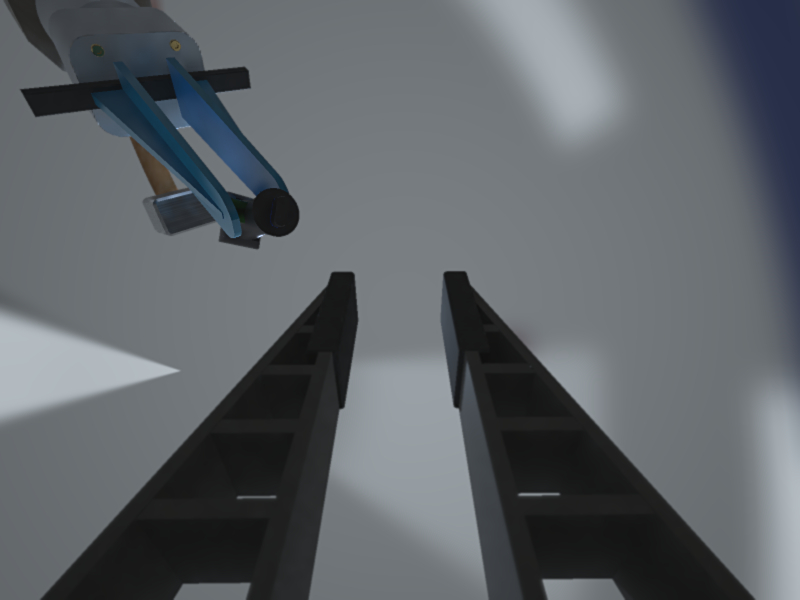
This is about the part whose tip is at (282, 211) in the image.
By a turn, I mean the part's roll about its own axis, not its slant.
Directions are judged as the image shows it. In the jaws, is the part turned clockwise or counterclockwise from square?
clockwise
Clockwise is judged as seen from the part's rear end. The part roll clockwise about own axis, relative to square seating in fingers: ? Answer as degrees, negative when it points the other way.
-32
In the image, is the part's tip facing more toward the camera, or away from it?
toward
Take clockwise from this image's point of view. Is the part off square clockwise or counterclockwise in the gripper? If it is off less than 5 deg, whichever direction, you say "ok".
clockwise
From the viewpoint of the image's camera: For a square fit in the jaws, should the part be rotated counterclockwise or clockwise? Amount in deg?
32 deg counterclockwise
